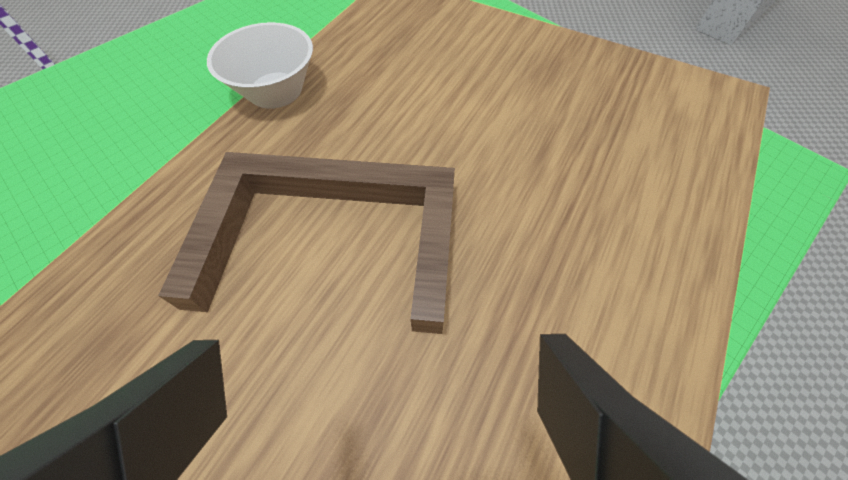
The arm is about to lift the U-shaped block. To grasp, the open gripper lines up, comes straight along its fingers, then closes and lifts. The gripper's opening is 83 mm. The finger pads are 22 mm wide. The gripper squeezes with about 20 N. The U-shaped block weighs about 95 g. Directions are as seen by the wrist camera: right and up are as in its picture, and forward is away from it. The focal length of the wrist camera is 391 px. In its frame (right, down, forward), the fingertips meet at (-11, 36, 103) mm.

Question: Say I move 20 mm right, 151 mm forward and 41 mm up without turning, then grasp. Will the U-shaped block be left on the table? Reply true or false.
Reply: false

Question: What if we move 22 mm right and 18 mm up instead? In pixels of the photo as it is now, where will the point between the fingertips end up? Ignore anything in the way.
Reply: (463, 306)

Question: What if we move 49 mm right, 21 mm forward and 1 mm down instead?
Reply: (541, 357)

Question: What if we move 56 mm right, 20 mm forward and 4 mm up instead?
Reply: (565, 341)

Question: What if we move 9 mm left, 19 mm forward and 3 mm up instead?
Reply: (360, 346)
